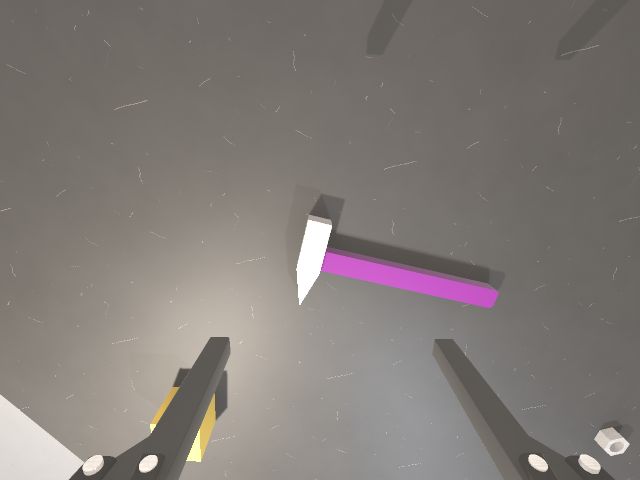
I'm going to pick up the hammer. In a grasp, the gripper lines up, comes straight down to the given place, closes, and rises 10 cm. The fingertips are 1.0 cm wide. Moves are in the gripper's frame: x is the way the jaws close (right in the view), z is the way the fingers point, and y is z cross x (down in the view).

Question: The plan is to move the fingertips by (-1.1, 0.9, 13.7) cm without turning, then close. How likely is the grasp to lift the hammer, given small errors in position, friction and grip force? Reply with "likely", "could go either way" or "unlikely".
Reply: unlikely
